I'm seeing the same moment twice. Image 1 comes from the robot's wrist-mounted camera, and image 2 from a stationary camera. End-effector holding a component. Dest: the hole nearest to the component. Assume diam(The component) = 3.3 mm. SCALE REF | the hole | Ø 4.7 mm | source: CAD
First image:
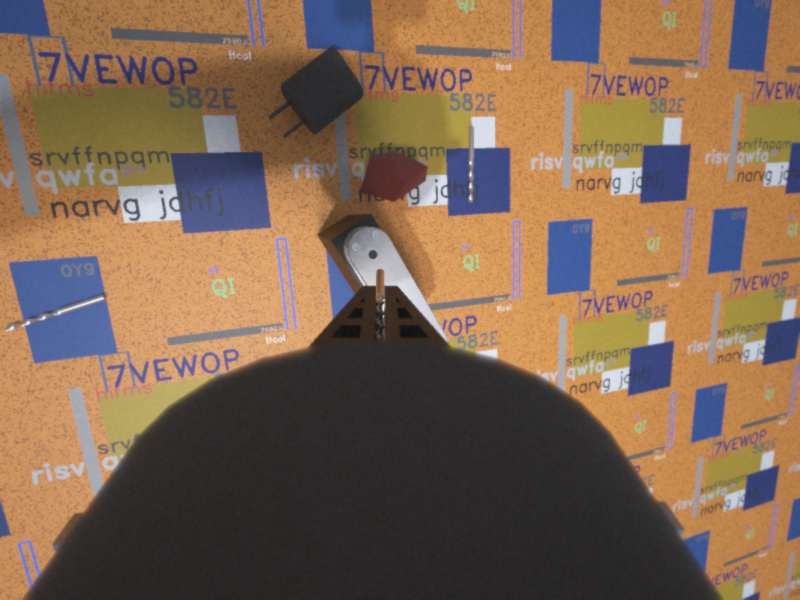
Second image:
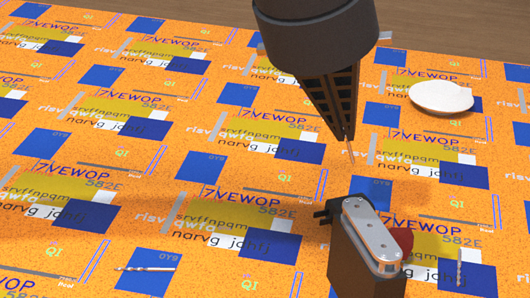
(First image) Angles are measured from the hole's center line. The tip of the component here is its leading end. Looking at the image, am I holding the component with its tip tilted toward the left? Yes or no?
No
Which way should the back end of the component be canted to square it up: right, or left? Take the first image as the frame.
It should be canted right.
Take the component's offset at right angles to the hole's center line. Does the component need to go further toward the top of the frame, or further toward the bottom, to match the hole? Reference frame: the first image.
Further toward the top
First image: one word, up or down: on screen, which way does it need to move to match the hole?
up
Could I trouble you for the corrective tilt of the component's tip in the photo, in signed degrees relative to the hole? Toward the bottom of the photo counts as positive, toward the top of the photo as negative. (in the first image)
+15°
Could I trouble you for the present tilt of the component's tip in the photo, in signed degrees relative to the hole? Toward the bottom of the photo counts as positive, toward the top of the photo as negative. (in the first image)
-15°
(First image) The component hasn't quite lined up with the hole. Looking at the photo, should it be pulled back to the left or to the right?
It should be pulled back to the right.
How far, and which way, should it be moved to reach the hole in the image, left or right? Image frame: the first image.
7.0 mm right
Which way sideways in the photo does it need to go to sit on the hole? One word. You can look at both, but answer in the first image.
right
